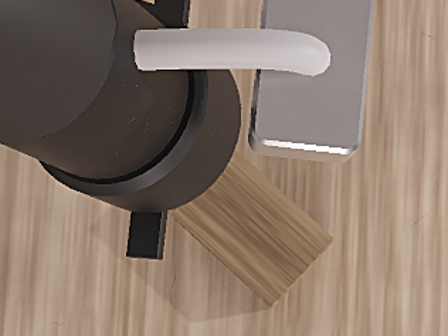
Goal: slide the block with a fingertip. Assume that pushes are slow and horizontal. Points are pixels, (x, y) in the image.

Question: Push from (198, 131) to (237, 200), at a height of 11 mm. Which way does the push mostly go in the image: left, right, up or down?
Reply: down

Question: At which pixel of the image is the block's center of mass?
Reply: (253, 229)

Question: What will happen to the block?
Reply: It slides along with almost no turn.
